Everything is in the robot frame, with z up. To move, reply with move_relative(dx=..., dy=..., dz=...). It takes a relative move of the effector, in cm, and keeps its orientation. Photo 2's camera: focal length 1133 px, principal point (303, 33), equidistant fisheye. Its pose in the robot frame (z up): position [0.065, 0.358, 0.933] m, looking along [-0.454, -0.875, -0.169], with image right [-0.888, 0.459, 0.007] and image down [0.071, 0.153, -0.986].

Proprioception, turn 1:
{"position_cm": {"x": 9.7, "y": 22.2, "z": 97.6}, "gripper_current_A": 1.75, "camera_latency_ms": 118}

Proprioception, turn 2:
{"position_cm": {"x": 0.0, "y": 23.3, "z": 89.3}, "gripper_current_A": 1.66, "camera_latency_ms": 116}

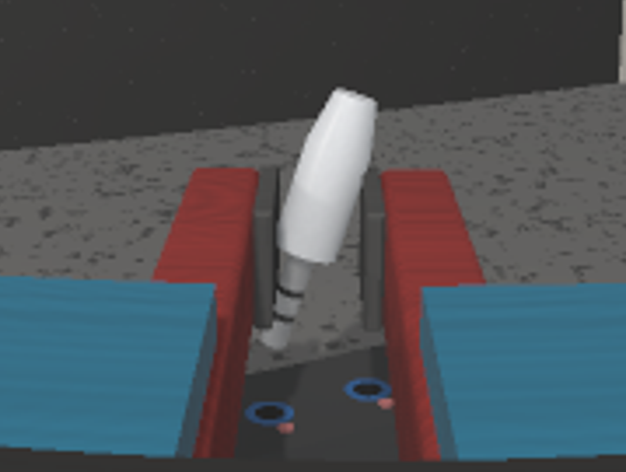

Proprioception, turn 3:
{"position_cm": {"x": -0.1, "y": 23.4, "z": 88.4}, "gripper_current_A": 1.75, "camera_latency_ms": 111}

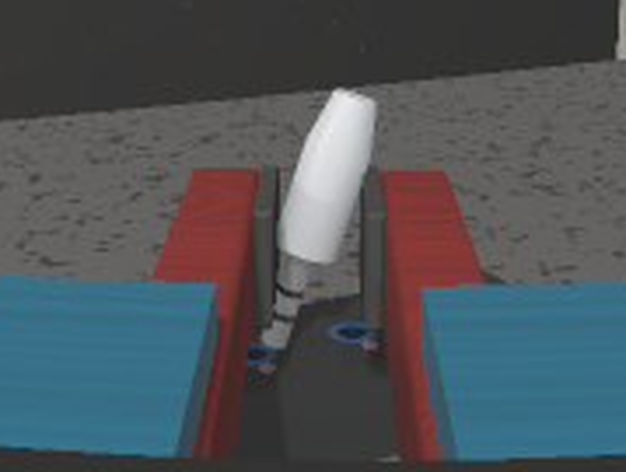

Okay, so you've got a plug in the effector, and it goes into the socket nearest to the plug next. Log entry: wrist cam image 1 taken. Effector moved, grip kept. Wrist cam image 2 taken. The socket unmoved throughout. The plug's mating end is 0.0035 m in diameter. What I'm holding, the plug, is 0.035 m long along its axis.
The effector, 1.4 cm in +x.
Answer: move_relative(dx=1.4, dy=0.0, dz=0.0)
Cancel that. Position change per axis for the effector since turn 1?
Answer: {"x": -9.8, "y": 1.2, "z": -9.2}
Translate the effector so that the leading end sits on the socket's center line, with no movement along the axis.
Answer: move_relative(dx=0.3, dy=0.0, dz=0.0)
